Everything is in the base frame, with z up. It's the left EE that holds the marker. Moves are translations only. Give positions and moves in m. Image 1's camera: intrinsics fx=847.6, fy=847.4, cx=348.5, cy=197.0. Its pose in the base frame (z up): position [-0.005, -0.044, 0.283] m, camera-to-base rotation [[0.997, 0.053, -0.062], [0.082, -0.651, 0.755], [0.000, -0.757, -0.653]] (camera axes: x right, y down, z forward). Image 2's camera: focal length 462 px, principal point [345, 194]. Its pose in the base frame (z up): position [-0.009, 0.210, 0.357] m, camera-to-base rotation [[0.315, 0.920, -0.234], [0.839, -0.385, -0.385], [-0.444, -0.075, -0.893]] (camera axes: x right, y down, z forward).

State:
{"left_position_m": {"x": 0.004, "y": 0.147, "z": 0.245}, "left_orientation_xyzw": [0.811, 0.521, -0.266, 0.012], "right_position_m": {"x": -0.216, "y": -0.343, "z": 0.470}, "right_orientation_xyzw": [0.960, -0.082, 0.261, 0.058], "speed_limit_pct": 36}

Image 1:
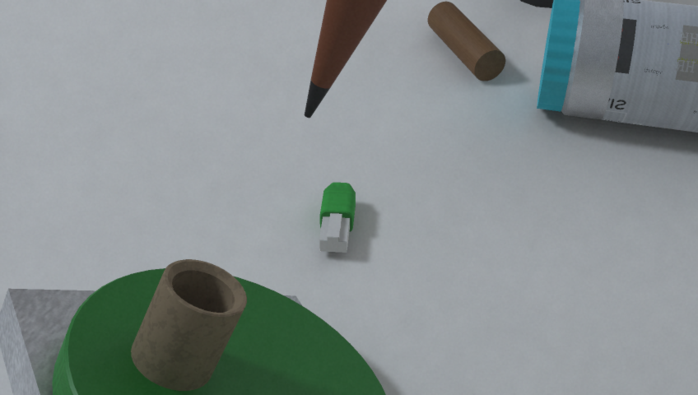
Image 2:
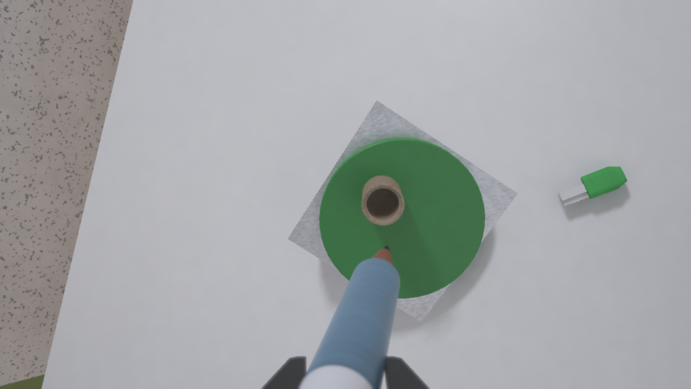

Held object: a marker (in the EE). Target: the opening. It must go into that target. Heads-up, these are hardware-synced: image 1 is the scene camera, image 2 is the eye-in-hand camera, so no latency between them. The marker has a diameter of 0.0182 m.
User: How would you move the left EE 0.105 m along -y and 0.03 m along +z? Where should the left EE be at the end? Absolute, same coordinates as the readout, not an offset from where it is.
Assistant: {"x": 0.004, "y": 0.042, "z": 0.275}

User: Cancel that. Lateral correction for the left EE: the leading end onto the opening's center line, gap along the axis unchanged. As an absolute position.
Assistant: {"x": -0.001, "y": 0.150, "z": 0.247}
